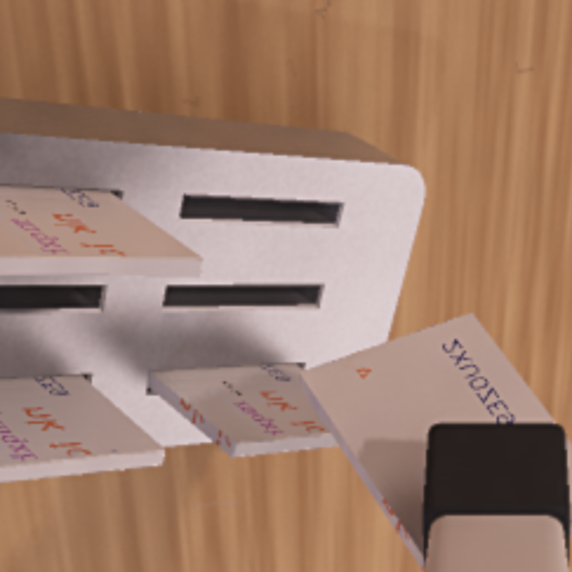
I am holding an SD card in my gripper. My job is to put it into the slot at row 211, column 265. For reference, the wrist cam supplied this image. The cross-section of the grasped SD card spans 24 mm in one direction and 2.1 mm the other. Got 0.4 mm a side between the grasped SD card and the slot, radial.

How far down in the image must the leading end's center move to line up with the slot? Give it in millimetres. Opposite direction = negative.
-6
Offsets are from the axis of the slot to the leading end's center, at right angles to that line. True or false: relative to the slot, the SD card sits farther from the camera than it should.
True
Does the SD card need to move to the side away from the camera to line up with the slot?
No
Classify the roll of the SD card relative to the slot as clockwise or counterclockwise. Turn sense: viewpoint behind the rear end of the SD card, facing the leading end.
counterclockwise
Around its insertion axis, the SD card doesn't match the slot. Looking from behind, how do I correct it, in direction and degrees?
Clockwise by 21°
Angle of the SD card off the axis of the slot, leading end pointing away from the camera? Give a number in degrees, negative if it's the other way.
-9
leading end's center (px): (386, 346)
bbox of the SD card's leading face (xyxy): [296, 311, 471, 382]
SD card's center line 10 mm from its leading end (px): (429, 406)
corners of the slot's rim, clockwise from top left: (185, 196), (342, 204), (337, 225), (181, 219)
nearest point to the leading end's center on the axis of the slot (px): (403, 300)
